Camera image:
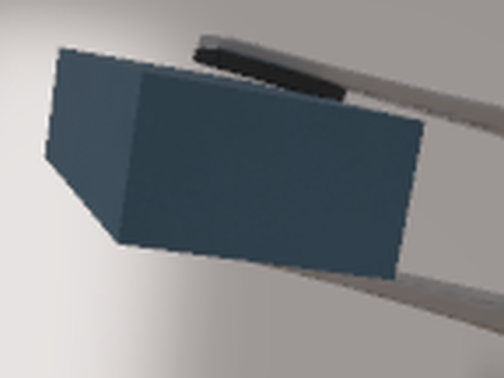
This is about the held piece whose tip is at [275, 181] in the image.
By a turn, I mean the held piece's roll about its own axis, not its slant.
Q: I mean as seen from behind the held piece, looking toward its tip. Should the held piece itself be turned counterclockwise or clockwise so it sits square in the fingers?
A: Counterclockwise

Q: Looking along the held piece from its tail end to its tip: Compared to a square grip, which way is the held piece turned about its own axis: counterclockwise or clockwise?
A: Clockwise
